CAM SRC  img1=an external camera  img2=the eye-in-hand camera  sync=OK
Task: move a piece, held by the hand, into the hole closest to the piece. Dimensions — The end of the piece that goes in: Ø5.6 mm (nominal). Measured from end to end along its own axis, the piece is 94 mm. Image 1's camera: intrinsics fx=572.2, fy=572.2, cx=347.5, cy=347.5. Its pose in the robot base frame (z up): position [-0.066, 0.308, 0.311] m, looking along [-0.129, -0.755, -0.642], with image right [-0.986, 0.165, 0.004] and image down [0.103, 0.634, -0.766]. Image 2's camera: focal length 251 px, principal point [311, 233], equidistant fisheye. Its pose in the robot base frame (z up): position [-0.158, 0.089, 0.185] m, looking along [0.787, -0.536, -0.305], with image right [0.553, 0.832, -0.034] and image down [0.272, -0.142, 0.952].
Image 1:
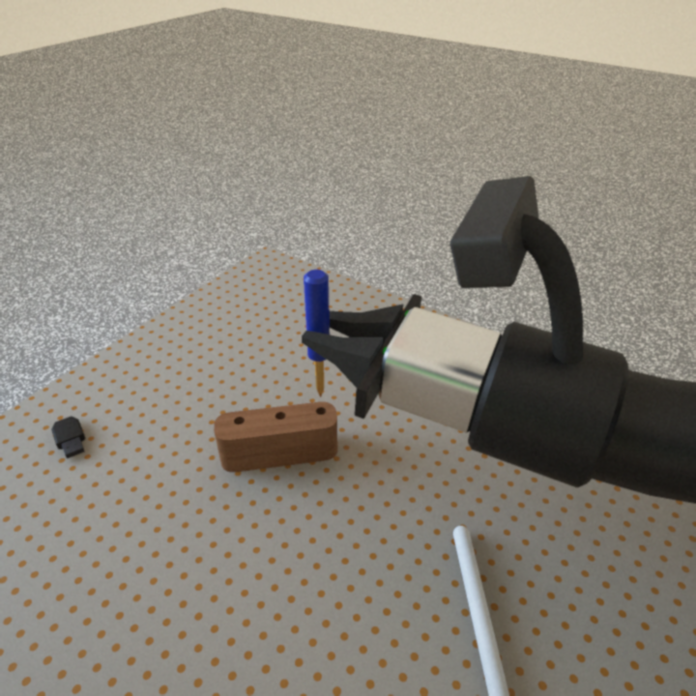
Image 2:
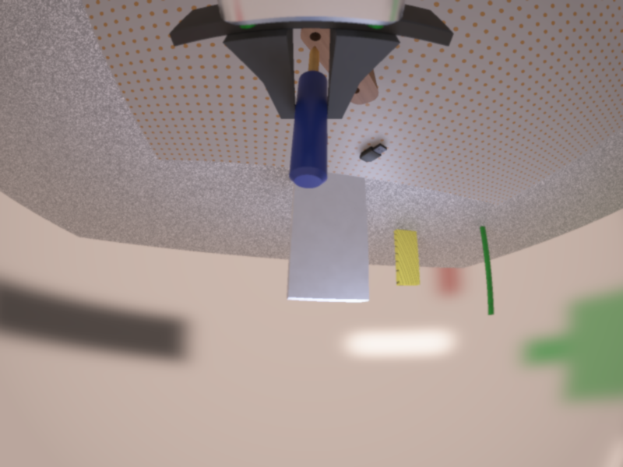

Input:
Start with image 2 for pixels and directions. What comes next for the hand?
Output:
It's lined up and straight, so push it straight in.
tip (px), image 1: [320, 396]
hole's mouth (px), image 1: [321, 410]
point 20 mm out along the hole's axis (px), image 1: [320, 389]
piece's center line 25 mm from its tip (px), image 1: [319, 368]
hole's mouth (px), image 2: [315, 36]
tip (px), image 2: [314, 46]
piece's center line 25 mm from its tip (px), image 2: [313, 68]
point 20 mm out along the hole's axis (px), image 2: [314, 51]
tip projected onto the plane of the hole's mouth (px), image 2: [315, 36]
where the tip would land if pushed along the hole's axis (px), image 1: [321, 410]
